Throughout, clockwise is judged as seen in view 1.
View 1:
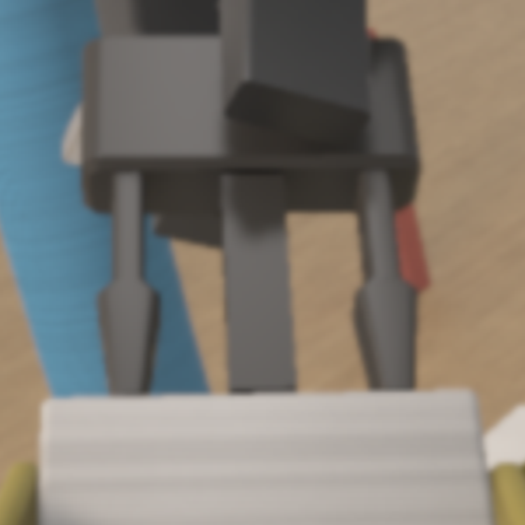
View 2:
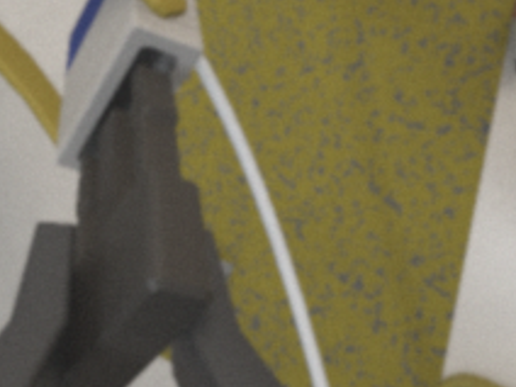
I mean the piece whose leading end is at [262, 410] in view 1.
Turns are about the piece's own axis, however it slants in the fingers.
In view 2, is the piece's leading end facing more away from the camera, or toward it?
away
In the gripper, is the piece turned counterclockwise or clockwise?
counterclockwise
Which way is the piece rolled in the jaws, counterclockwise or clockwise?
counterclockwise
